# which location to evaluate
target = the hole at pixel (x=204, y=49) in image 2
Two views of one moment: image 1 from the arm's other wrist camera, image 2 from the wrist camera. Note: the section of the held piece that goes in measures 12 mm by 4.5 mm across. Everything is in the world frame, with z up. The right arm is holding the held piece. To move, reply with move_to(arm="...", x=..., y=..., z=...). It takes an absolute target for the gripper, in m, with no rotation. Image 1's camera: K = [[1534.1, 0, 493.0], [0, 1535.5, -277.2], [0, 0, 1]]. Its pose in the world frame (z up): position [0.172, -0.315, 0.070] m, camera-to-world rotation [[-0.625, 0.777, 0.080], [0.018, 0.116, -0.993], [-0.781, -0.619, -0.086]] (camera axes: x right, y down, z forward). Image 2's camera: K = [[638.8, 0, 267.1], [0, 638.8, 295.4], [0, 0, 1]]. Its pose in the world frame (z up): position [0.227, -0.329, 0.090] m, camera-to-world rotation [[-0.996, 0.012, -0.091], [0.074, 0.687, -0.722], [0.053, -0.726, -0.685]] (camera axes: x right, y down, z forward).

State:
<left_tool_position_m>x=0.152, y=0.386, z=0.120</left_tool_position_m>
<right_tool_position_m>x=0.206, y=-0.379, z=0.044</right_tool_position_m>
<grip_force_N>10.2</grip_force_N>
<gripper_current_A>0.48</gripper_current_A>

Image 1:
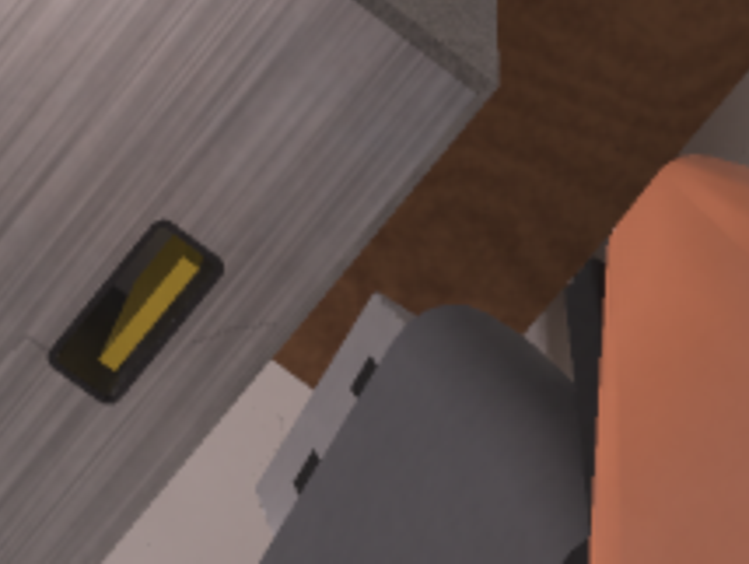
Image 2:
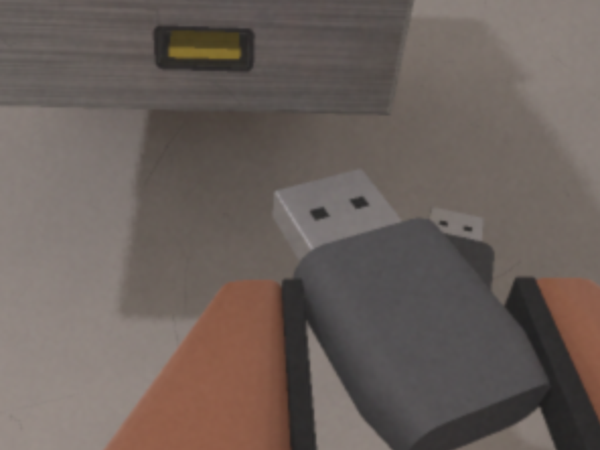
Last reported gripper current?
0.48 A

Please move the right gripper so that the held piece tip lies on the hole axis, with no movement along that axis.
move_to(arm="right", x=0.220, y=-0.379, z=0.053)
